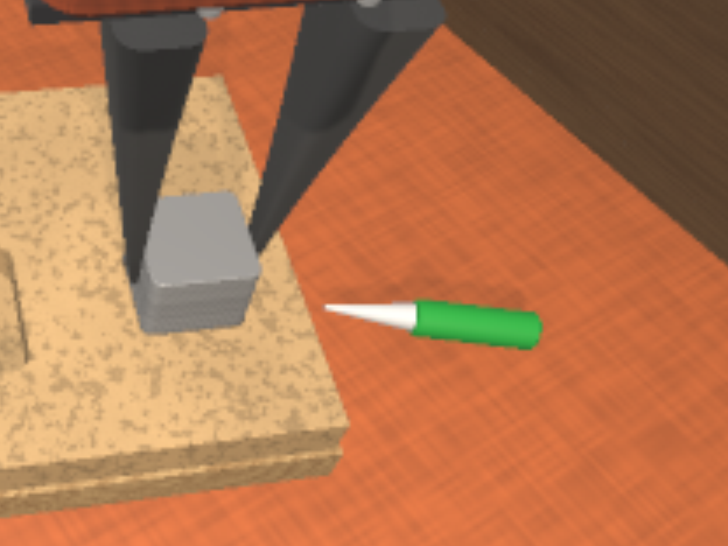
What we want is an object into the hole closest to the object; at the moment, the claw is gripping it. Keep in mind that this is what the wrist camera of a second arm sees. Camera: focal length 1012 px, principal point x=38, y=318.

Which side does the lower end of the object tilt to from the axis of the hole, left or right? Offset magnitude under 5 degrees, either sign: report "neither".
neither
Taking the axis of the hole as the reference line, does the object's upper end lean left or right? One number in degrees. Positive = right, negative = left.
0
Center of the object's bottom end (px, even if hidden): x=182, y=288
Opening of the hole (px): x=181, y=287
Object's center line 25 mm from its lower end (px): x=195, y=237
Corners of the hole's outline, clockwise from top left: x=119, y=251, x=220, y=241, x=247, y=326, x=141, y=338
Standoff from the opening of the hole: 0.2 mm
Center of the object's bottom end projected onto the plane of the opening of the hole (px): x=182, y=288
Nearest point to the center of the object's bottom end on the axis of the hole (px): x=182, y=287
